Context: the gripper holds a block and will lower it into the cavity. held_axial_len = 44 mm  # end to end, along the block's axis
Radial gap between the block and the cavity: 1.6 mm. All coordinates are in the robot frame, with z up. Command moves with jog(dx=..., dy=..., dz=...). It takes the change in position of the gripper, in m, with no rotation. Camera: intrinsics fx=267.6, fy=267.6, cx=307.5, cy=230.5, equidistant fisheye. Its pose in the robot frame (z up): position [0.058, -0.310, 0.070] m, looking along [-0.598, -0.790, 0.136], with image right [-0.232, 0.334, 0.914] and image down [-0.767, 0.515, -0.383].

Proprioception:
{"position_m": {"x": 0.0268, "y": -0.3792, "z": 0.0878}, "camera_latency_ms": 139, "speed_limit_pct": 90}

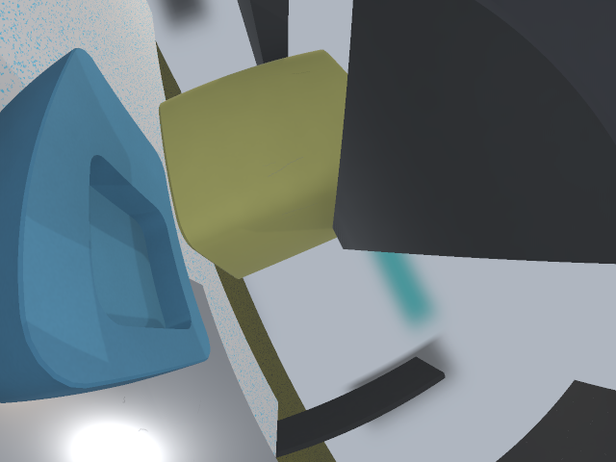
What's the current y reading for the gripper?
-0.3792 m
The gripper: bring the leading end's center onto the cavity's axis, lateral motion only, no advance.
jog(dx=-0.0050, dy=0.0041, dz=0.0000)
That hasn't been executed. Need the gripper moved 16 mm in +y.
jog(dx=0.0000, dy=0.0160, dz=0.0000)
